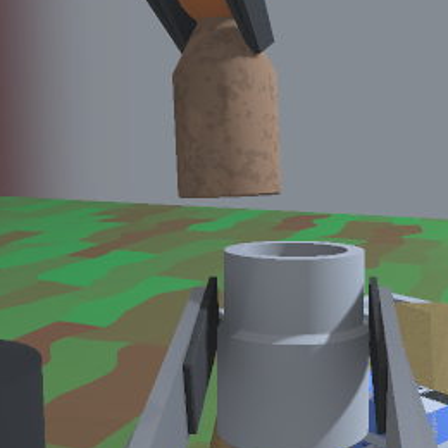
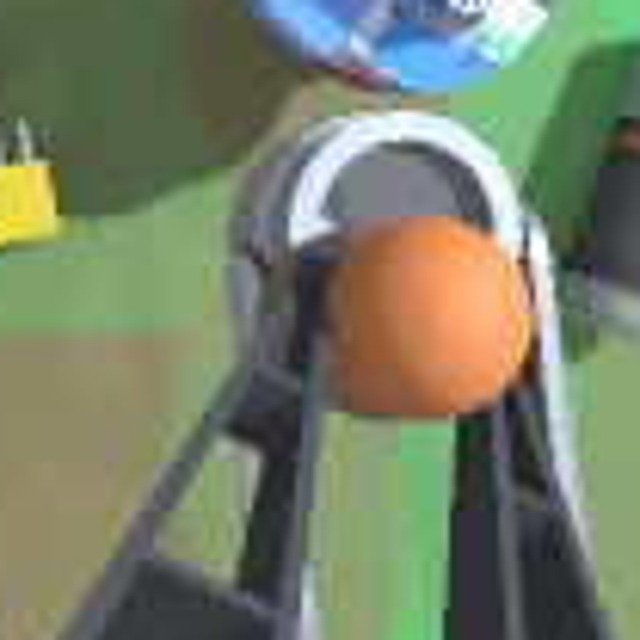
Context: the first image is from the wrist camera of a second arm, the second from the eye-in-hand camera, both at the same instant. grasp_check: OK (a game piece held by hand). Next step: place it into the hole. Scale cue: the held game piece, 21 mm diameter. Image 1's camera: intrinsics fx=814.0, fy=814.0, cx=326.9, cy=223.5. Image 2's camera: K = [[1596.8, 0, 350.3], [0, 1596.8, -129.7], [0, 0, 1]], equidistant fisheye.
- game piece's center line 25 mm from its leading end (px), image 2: (386, 320)
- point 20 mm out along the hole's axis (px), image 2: (454, 225)
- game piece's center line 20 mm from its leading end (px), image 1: (225, 98)
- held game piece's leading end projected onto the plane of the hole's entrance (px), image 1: (230, 254)

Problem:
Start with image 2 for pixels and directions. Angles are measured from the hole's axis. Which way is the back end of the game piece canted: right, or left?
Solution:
It's canted left.

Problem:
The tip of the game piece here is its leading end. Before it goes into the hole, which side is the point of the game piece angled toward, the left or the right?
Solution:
It's angled toward the right.
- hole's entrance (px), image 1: (294, 249)
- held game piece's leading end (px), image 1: (230, 196)
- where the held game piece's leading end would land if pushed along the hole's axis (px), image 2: (322, 317)
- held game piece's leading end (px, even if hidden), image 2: (344, 320)

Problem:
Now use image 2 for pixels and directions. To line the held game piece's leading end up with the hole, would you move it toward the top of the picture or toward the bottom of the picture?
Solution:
up
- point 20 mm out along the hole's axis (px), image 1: (295, 157)
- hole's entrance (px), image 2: (408, 230)

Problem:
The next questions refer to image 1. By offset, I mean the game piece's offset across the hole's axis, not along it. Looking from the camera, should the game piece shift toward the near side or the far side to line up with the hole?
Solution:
Far side
